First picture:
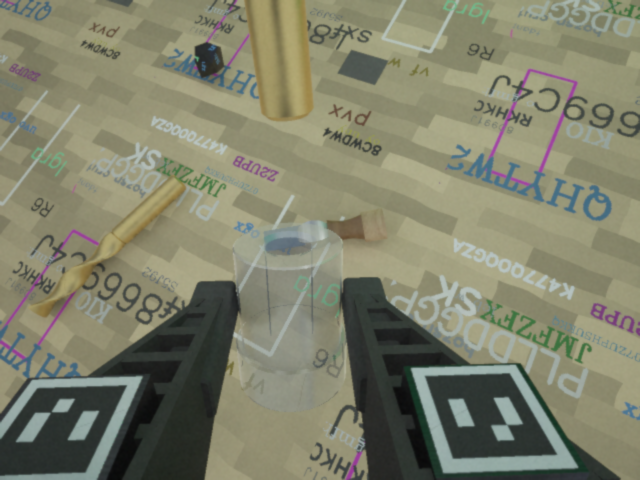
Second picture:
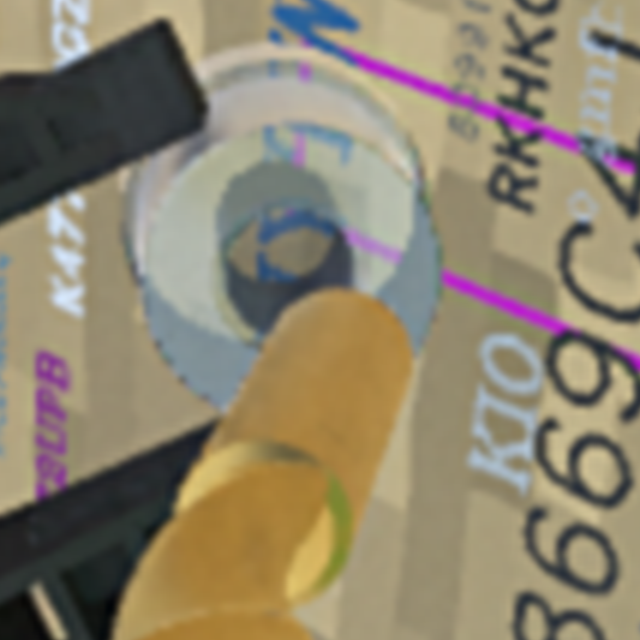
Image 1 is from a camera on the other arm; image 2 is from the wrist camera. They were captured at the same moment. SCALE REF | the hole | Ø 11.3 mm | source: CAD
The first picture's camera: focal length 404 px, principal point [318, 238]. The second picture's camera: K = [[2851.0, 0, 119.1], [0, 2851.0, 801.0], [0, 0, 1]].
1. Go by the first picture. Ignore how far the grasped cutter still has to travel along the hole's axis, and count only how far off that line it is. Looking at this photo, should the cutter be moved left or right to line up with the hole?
It should be moved left.
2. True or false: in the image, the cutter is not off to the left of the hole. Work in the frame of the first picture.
True
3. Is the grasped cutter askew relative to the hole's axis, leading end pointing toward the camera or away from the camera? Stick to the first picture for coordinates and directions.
Away
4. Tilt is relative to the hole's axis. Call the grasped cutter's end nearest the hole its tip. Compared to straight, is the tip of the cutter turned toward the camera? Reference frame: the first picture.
No
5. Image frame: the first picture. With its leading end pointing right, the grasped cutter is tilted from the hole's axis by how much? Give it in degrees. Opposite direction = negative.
+5
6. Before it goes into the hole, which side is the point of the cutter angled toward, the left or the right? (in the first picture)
It's angled toward the right.
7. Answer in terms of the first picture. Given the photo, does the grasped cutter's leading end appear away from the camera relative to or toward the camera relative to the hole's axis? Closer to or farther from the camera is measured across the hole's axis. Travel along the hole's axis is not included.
Away
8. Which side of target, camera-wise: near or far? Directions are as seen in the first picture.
Far.
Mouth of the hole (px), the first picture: [288, 242]
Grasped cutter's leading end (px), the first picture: [288, 114]
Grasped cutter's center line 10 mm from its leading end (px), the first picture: [282, 64]
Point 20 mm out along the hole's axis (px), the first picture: [285, 157]
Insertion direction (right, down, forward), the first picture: [0.00, 0.91, 0.41]
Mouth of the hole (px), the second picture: [291, 278]
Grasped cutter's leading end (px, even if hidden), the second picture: [341, 358]
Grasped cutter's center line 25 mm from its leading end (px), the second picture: [301, 444]
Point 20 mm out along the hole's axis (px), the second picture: [305, 332]
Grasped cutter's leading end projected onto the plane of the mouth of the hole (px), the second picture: [316, 278]
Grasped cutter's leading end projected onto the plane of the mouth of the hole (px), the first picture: [292, 239]
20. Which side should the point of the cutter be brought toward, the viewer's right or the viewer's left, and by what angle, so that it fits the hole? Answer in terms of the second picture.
The viewer's left, 10°
